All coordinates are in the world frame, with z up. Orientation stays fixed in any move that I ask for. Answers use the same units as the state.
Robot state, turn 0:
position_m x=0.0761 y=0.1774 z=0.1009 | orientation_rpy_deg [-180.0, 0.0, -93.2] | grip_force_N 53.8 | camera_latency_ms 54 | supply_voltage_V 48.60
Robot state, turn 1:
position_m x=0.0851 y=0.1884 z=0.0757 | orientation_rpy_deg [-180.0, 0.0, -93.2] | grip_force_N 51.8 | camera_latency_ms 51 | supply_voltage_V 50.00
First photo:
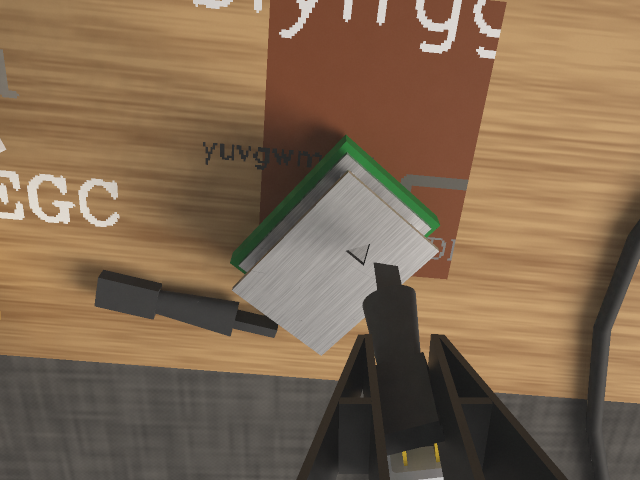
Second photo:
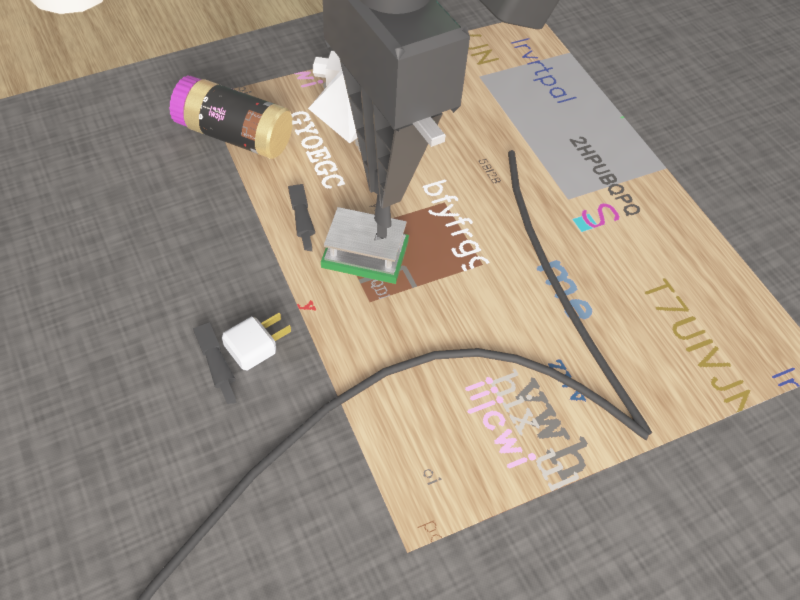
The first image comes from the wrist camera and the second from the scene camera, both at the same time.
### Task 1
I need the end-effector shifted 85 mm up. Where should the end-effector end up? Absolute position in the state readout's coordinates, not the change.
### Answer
x=0.0851 y=0.1884 z=0.1607
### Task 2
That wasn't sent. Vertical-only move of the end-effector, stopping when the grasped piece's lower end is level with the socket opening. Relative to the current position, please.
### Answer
x=0.0000 y=0.0000 z=-0.0093
